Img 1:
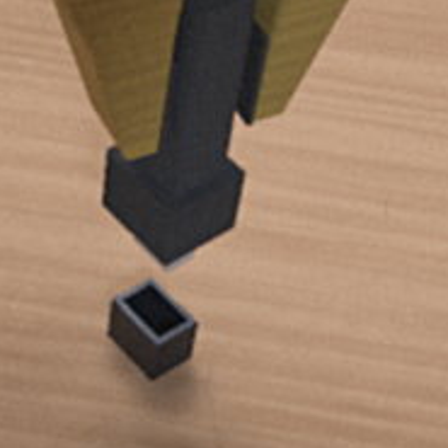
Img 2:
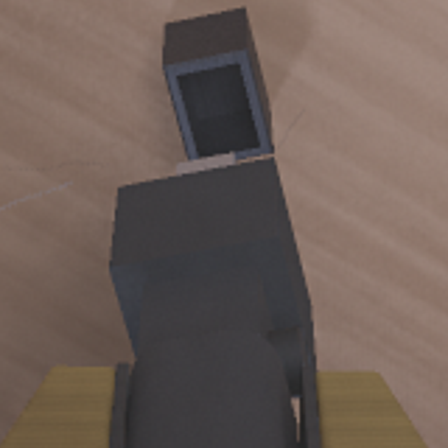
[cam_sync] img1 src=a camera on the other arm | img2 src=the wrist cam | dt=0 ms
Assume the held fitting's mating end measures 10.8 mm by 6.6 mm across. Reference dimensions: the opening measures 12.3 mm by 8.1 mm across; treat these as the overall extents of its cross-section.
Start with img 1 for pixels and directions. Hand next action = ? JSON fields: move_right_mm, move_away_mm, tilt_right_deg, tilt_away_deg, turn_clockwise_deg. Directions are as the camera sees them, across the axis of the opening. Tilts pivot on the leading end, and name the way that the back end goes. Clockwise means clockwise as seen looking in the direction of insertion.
{"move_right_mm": 0.4, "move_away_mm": 0.4, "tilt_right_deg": 0, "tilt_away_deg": 1, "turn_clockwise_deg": 0}
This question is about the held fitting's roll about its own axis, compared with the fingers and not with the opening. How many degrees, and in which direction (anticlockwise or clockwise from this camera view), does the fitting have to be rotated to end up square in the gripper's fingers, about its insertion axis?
13.2°, clockwise
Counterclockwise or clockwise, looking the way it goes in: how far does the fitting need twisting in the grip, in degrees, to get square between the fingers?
clockwise, 13.2 degrees
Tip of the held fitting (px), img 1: (162, 250)
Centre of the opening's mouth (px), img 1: (154, 310)
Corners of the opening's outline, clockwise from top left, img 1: (120, 299), (151, 282), (189, 320), (158, 338)
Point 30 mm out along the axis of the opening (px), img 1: (170, 212)
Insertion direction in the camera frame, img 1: [0.01, 0.63, 0.78]
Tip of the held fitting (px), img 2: (215, 195)
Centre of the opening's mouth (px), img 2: (218, 111)
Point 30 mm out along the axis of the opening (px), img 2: (221, 247)
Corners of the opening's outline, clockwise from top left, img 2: (176, 75), (239, 62), (261, 147), (198, 159)
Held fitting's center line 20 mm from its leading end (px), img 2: (215, 300)
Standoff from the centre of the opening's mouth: 19.4 mm
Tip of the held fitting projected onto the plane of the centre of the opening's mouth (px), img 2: (214, 112)
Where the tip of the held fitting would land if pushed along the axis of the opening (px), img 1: (152, 311)
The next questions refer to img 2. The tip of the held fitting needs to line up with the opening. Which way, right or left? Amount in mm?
0.6 mm right
